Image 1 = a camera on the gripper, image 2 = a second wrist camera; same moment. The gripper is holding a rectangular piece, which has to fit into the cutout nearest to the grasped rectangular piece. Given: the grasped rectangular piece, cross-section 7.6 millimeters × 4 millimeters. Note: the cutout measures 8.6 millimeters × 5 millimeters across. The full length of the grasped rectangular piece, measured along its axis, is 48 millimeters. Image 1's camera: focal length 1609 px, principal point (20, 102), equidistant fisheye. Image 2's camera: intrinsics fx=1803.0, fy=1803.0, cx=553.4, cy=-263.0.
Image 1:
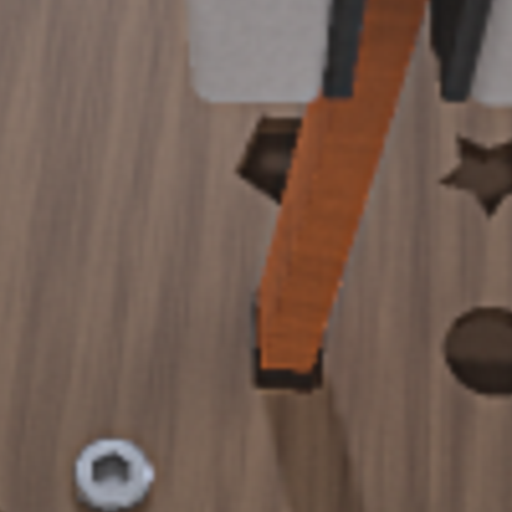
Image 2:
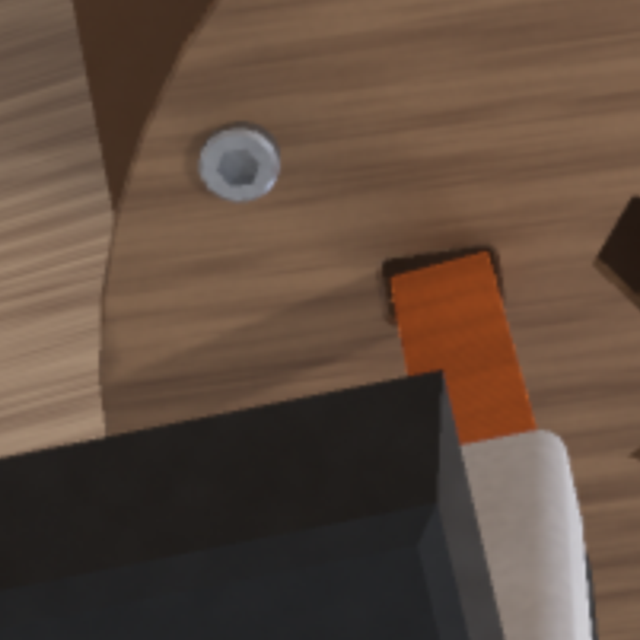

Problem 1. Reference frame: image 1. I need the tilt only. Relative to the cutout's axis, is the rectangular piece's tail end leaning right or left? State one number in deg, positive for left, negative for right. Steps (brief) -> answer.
Tip at (284, 329)
30 mm back along its center line: (363, 55)
If it were straight, that would be at (315, 98)
The difference has a component of 42.8 px right
At about 15.67 px/mm, that's 42.8 / 15.67 = 2.7 mm
Its tail end leans asin(2.7 / 30) = 5° that way, so its tip points left
So: -5

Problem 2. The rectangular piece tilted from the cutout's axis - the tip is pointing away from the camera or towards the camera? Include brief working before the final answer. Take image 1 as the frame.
Tip at (284, 329)
30 mm back along its center line: (363, 55)
If it were straight, that would be at (315, 98)
The difference has a component of 53.7 px away from the camera
At about 12.42 px/mm, that's 53.7 / 12.42 = 4.3 mm
Its tail end leans asin(4.3 / 30) = 8° that way, so its tip points towards the camera
So: Towards

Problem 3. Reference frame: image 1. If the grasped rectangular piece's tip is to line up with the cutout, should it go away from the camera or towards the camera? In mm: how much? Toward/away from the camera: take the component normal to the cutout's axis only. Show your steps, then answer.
Image 1: tip at (284, 329), cutout at (287, 338)
Image 2: tip at (444, 286), cutout at (440, 285)
Let g be the gap along the axis, d the offset away from image 1's camera, and s the offset to the right in image 1
s ≈ -0.3 mm
In image 1 it looks 0.7 mm out along the axis: 0.48 g + 0.88 d = 0.7
In image 2 it looks 0.3 mm across the axis (right is positive): 0.99 d + 0.1 s = 0.3
Solving: g = 0.8 mm, d = 0.3 mm
So: Towards, 0.3 mm

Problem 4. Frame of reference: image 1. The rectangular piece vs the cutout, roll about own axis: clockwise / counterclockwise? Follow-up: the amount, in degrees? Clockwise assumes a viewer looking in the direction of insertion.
Counterclockwise, 4°
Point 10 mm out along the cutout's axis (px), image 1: (296, 273)
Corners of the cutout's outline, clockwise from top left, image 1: (258, 289), (320, 293), (316, 389), (252, 384)
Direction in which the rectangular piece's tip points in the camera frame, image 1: [-0.05, 0.69, 0.72]
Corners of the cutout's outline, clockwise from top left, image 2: (379, 263), (492, 247), (500, 307), (389, 322)
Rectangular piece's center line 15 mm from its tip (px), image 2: (472, 411)
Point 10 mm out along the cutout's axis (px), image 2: (437, 355)
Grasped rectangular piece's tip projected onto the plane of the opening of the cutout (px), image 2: (444, 281)
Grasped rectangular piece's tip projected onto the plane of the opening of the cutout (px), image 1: (283, 334)

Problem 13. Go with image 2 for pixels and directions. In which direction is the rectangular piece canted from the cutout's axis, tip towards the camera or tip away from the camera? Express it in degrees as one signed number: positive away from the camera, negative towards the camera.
-4

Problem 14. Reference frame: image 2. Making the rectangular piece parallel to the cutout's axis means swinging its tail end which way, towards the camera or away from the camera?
Towards

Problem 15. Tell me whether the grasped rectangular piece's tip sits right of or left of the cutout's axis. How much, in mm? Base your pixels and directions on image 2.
Right, 0.3 mm
